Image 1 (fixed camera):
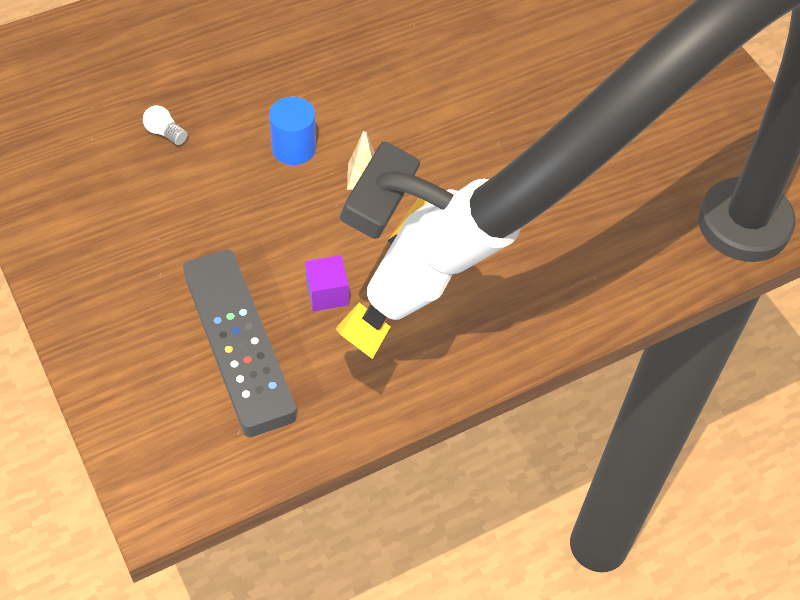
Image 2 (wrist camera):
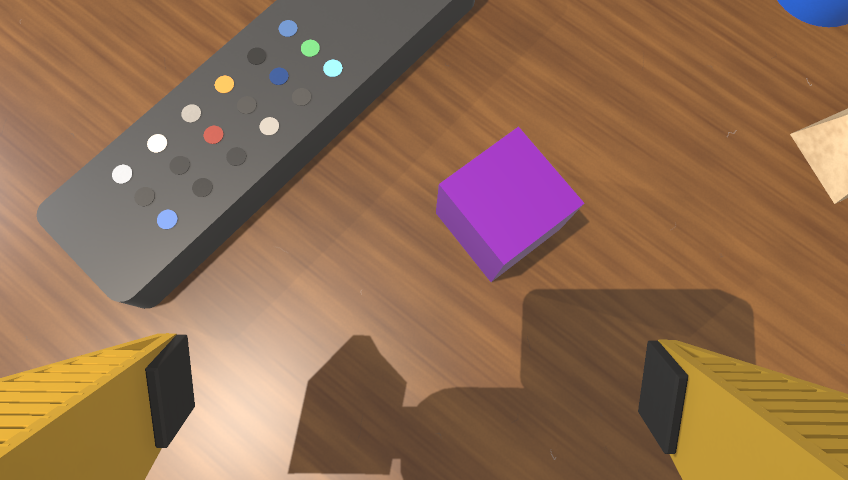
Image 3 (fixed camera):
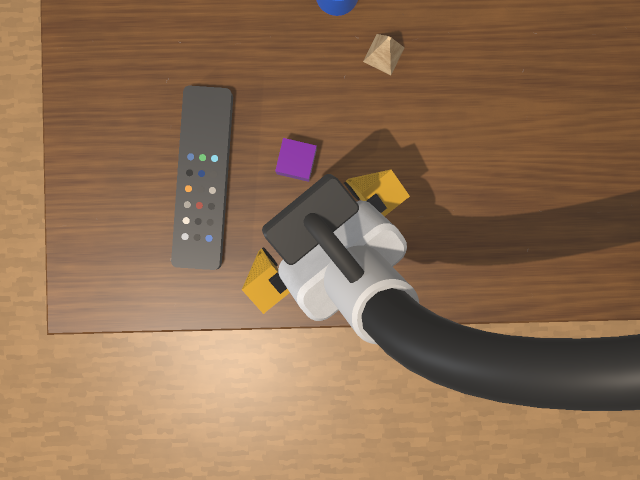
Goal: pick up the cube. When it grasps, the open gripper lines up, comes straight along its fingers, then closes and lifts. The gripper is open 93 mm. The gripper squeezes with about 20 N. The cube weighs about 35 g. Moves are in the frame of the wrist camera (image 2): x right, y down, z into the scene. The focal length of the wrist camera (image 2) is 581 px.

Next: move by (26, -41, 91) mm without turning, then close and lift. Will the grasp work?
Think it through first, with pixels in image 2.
Open fingertips: (364, 202) and (620, 205)
Their height above the table: 12 mm
Way in: clear.
The fingers overlap it by 30 mm from their tips.
Width at the pads: 47 mm
Once gripped, the pads press on it head-on.
Weight: about 35 g
Center of mass: (504, 208)
The pads can hold that.
Answer: Yes.

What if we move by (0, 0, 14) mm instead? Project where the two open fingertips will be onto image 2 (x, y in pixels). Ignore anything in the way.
(216, 356) and (618, 361)

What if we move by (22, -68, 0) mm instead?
(298, 40) and (747, 48)

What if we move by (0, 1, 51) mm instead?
(261, 336) and (577, 340)
